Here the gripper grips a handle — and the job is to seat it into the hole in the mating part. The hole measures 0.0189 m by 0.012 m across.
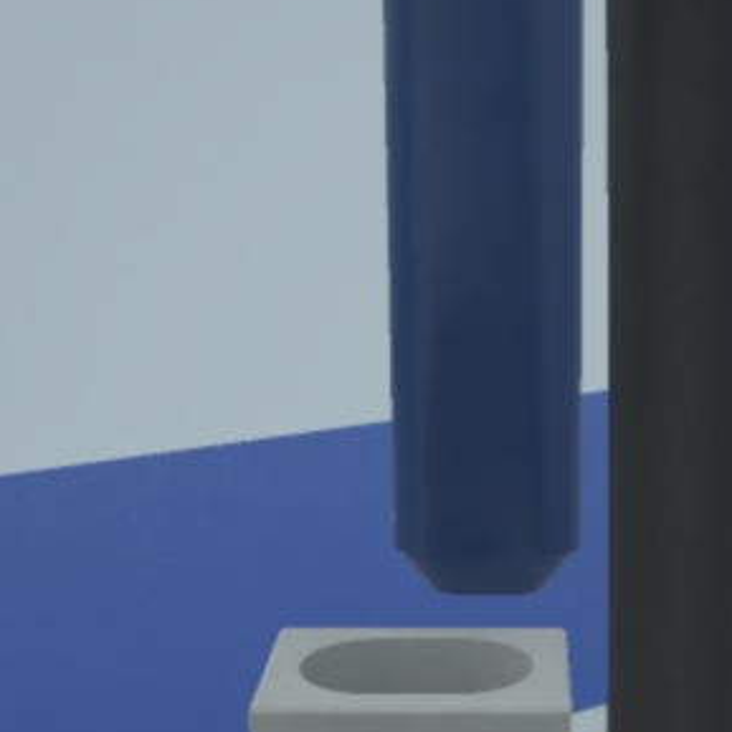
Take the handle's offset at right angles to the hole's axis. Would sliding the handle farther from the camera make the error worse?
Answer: Yes

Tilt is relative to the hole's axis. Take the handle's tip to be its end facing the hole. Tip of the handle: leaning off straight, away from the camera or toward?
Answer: Toward

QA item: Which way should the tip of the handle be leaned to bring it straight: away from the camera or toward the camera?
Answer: The tip should be leaned 2° away from the camera.

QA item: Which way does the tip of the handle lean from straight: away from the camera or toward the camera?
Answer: The tip leans 2° toward the camera.

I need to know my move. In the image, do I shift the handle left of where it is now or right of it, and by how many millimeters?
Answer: Left of it, 6 mm
